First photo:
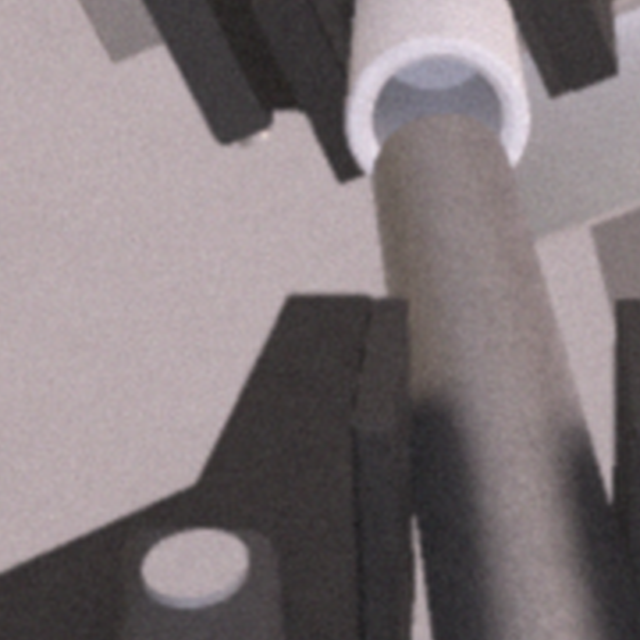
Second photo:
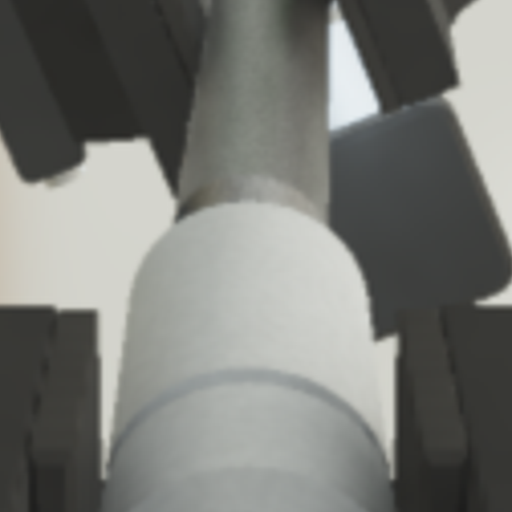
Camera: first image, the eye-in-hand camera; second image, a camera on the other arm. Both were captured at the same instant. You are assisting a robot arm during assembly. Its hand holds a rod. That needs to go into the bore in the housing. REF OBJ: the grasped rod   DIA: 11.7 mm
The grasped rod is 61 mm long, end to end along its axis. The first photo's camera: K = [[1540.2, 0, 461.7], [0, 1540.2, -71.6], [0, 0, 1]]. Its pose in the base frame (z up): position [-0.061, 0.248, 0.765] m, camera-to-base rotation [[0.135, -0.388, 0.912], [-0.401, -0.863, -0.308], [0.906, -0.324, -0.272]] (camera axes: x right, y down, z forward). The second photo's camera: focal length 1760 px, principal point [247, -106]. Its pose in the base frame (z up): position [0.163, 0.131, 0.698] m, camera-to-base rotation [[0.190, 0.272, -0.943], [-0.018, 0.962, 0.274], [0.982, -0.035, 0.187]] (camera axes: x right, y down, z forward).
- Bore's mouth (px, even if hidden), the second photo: [247, 308]
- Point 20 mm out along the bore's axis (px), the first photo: [442, 235]
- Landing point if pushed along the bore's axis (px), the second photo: [247, 309]
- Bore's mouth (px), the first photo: [437, 123]
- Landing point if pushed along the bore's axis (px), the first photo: [437, 123]
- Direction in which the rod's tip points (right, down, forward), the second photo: [-0.05, 0.36, -0.93]
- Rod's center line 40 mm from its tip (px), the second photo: [270, 20]
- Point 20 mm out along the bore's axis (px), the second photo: [247, 186]
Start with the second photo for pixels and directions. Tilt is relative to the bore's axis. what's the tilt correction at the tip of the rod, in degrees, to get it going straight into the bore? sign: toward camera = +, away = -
+6.1°
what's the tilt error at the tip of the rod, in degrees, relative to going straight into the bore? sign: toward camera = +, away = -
-6.1°
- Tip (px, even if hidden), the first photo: [439, 166]
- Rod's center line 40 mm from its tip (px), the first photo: [512, 512]
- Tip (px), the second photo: [247, 252]
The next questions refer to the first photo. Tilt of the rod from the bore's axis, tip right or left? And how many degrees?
Left, 5.0 degrees
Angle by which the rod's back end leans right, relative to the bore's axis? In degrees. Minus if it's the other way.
5.0
